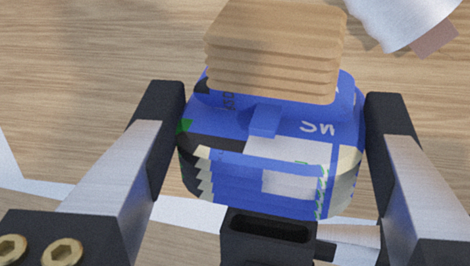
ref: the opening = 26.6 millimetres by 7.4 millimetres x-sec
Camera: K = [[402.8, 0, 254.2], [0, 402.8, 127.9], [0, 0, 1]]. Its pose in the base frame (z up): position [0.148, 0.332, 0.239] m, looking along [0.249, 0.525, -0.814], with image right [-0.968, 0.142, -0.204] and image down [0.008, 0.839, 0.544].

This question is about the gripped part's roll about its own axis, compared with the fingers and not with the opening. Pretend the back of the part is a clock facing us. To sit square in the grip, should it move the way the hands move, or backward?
It should move backward, 8.9°.
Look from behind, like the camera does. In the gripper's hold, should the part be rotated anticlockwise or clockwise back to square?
It should be rotated anticlockwise by 8.9 degrees.
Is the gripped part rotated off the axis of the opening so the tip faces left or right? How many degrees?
right, 0.6°
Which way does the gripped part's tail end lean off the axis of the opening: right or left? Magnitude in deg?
left, 0.6°
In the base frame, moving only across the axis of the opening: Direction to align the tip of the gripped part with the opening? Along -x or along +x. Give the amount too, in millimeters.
0 mm
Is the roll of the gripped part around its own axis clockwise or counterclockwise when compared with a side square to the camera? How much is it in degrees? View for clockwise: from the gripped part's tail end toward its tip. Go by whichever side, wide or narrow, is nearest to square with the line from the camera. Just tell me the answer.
clockwise, 9.3°
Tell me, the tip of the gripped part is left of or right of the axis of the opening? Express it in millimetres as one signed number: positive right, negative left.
0
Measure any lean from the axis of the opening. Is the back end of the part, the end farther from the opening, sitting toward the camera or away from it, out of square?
Toward the camera
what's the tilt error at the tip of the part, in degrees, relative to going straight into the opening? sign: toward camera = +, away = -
-3.2°
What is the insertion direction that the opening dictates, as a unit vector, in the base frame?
[0.18, 0.98, -0.05]
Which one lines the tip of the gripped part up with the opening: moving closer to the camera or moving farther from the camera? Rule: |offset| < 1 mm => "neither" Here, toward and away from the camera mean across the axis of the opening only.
farther
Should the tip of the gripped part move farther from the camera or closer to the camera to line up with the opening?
farther
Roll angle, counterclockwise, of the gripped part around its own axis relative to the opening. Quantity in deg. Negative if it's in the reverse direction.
-0.8
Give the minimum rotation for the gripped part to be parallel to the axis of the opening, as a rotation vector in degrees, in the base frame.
[3, -1, 0]
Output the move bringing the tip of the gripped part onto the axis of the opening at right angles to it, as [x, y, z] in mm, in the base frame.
[-0.1, -0.1, -2.8]
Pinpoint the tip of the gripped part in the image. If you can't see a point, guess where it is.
[269, 205]
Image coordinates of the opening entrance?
[269, 226]
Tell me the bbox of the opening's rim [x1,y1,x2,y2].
[230, 212, 308, 240]
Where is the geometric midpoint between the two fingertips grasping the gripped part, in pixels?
[273, 103]
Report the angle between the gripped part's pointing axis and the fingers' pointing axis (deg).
87.8°
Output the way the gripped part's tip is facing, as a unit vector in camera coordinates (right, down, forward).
[-0.01, 0.76, 0.65]
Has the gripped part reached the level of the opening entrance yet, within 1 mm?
no
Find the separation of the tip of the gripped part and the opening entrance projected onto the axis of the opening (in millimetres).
13 mm
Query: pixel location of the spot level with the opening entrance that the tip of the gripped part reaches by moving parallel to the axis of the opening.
[267, 232]
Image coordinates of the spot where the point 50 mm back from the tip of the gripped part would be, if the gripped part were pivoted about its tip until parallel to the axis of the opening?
[278, 61]
